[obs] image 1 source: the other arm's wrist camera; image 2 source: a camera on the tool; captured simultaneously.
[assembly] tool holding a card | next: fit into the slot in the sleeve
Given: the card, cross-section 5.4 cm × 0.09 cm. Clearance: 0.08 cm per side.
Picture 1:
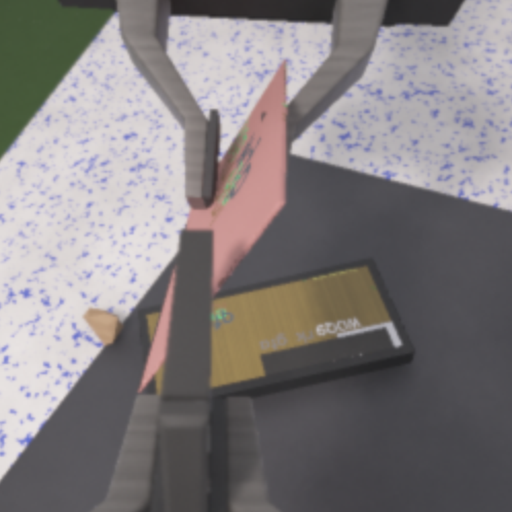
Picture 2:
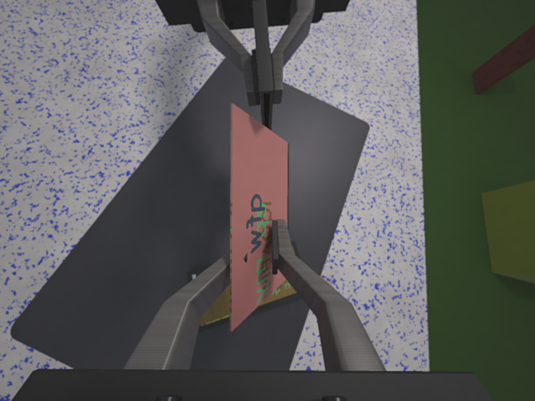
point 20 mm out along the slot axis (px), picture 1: [200, 302]
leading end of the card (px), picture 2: [267, 128]
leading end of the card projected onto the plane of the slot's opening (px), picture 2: [266, 116]

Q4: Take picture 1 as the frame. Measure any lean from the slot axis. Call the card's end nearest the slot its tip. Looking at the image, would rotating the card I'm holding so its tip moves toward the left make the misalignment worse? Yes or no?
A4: Yes

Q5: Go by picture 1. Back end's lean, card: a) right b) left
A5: a
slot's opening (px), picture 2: [266, 123]

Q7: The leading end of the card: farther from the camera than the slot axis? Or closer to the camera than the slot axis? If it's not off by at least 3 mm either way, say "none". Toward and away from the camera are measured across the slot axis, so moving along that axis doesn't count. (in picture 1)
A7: closer

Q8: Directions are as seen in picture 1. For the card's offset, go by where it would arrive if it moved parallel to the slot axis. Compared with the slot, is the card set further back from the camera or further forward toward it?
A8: Further forward
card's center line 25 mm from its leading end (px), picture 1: [213, 244]
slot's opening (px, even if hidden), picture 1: [197, 365]
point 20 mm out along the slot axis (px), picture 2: [269, 159]

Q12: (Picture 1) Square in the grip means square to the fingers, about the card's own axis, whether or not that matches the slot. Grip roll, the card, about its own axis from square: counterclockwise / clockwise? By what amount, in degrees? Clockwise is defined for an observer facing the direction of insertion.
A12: 29.7 deg counterclockwise

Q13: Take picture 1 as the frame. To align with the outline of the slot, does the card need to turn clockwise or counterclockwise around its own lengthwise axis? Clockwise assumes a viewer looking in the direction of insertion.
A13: clockwise

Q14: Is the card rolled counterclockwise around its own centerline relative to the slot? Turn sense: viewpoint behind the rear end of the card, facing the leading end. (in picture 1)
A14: yes
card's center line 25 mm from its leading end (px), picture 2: [267, 177]
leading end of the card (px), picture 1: [199, 312]

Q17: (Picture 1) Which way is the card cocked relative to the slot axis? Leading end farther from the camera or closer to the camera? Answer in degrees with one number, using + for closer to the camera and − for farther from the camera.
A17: 0.0
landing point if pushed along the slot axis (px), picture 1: [198, 332]
